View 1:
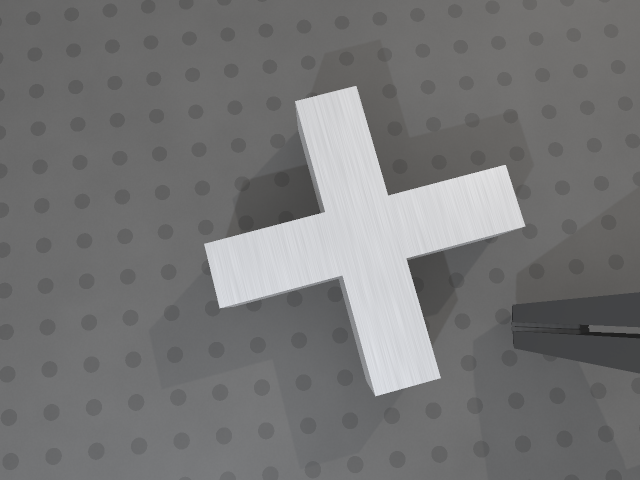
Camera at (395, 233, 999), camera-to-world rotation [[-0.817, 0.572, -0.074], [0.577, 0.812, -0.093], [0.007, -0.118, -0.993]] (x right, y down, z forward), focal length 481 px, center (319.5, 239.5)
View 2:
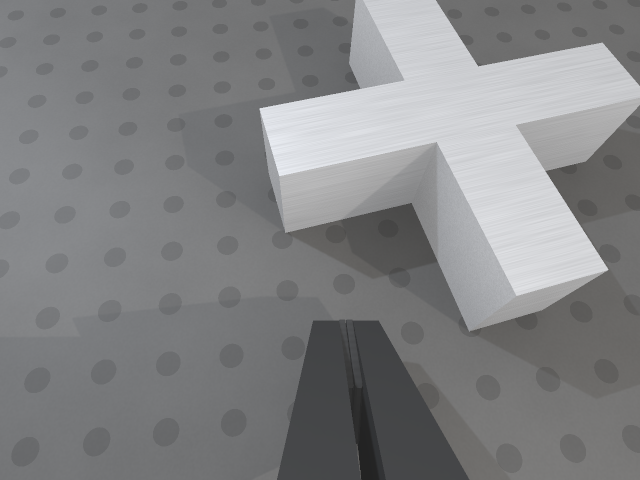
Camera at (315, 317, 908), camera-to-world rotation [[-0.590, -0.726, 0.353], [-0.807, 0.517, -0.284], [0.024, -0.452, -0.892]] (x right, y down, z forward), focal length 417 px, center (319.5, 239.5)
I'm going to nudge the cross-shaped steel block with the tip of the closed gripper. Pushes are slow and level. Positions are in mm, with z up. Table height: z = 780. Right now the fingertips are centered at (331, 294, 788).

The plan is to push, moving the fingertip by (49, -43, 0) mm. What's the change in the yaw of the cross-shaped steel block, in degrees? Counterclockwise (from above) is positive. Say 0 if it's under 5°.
-19

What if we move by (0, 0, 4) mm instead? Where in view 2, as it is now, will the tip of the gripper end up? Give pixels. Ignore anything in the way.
(345, 342)

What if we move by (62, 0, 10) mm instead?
(228, 179)
